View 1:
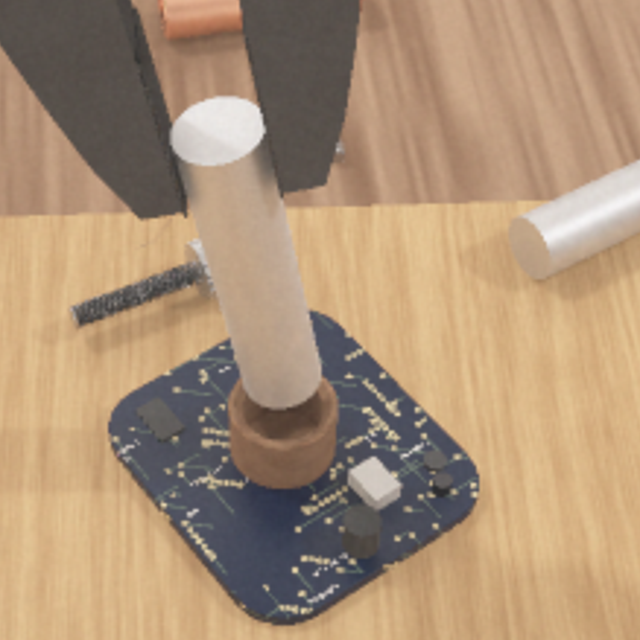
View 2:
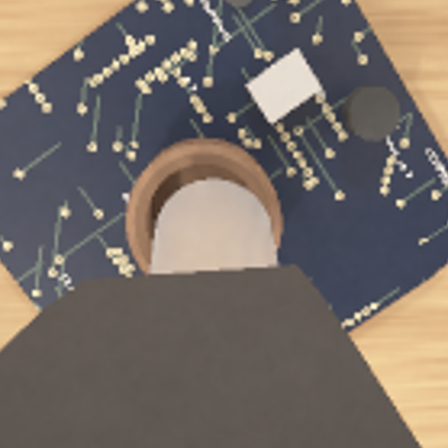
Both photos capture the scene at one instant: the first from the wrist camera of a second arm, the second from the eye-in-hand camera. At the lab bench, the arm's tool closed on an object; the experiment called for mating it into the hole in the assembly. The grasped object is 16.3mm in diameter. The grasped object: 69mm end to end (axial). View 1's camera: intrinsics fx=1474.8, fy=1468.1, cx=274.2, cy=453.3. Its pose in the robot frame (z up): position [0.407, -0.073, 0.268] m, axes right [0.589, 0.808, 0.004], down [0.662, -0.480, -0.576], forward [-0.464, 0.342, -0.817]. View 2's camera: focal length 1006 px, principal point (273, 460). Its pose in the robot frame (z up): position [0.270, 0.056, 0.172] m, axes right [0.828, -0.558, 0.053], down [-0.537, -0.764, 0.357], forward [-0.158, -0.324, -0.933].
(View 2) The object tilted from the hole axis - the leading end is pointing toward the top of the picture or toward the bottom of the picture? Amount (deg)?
Up, 10°
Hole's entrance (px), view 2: (204, 225)
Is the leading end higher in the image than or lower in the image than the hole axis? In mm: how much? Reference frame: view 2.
Lower, 0.2 mm
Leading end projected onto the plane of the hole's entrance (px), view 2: (214, 226)
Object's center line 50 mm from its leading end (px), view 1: (238, 208)
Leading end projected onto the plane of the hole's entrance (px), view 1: (282, 409)
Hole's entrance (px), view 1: (283, 403)
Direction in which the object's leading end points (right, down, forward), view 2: [-0.06, -0.51, 0.86]
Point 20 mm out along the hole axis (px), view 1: (283, 343)
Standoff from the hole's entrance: 11.1 mm
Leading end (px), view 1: (282, 376)
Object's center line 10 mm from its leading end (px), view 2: (214, 262)
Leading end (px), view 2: (213, 237)
